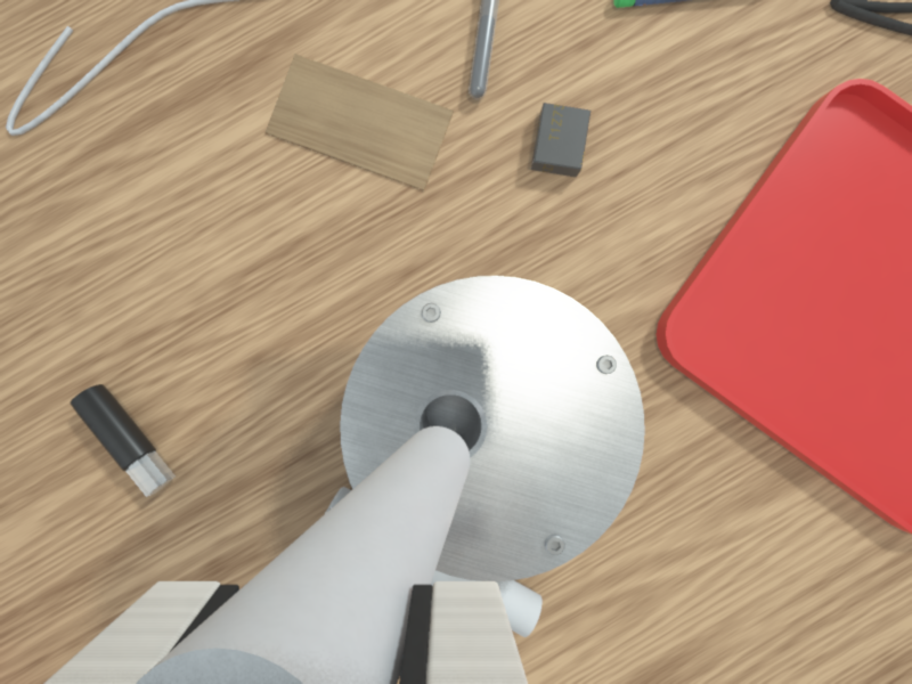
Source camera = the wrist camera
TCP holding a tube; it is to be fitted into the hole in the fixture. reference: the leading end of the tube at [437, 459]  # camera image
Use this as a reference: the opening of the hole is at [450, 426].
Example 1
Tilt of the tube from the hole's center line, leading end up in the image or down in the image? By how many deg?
Up, 1 degree
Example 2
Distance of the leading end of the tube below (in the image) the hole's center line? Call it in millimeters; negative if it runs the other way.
+3
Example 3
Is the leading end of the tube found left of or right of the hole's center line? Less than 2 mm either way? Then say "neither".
Left
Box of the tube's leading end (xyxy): [408, 429, 466, 489]
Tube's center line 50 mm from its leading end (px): [394, 523]
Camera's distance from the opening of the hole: 17.5 cm
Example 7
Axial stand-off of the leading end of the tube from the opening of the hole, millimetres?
Hard to tell when looking along the axis: probably 32 to 51 mm. A look from the side would settle it.
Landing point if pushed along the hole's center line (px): [441, 435]
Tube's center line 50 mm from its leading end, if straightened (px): [426, 521]
